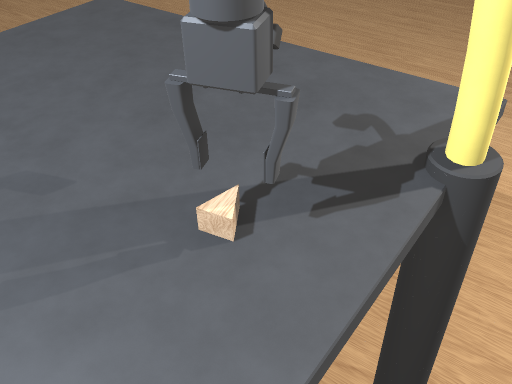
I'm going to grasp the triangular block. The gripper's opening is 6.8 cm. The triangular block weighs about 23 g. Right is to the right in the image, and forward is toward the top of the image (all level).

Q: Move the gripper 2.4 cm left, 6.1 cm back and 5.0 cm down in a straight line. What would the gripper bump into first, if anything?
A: Nothing
